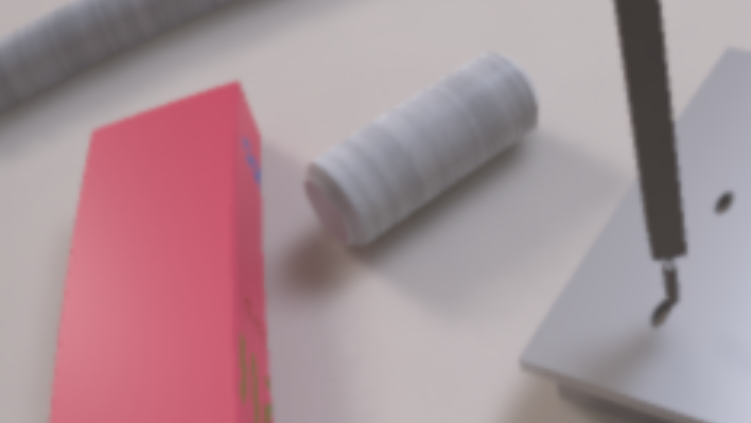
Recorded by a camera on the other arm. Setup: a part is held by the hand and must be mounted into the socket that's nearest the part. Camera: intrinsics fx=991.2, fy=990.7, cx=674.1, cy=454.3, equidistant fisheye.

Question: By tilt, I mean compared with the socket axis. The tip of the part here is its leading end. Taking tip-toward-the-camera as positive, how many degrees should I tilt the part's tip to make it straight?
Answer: -3 degrees
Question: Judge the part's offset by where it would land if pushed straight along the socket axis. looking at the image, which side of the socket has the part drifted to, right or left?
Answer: right
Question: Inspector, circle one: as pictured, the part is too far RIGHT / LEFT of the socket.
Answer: Right
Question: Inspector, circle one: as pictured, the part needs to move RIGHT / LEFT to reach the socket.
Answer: Left
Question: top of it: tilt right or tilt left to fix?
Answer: right
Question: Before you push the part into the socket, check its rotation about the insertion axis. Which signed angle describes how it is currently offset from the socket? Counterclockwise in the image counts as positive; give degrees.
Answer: +31°
